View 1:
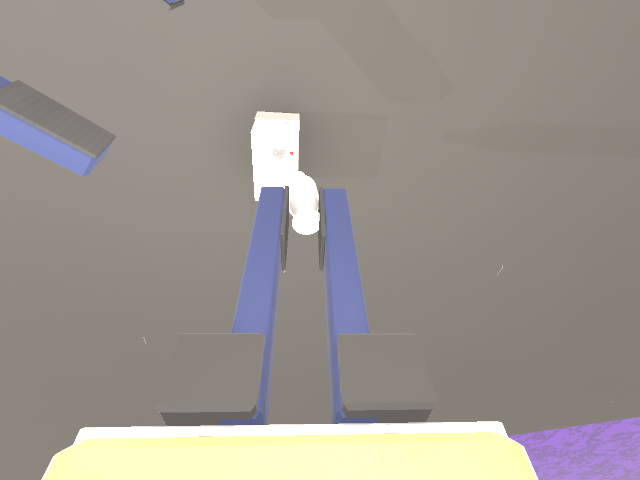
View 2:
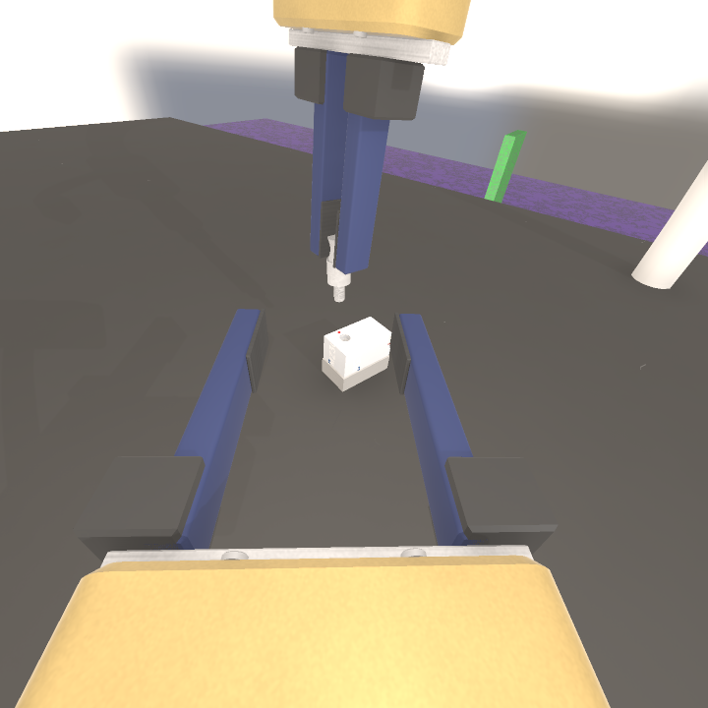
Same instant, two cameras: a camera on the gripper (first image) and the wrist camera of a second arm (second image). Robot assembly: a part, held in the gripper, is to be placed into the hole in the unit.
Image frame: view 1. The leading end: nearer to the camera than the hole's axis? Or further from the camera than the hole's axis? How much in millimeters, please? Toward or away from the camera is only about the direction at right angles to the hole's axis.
0.9 mm further

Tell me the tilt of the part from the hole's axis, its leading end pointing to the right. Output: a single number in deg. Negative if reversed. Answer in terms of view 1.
-6

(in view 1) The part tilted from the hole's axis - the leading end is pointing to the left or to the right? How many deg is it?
6 deg left

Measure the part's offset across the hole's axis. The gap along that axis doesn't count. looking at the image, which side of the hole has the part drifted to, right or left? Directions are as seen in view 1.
right
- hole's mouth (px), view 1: [279, 152]
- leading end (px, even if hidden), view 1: [298, 176]
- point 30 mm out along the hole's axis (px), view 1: [275, 178]
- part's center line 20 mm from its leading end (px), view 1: [302, 196]
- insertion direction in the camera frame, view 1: [-0.04, -0.60, 0.80]
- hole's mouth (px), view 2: [344, 337]
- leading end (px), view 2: [339, 299]
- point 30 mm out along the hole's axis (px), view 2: [348, 300]
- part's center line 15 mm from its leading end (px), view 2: [338, 278]
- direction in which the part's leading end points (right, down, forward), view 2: [0.00, 0.79, 0.62]
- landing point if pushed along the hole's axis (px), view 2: [337, 328]
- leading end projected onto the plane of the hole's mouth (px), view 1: [299, 156]

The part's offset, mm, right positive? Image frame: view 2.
-5.6 mm

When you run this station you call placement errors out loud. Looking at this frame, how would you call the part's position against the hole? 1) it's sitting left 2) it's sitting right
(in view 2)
1
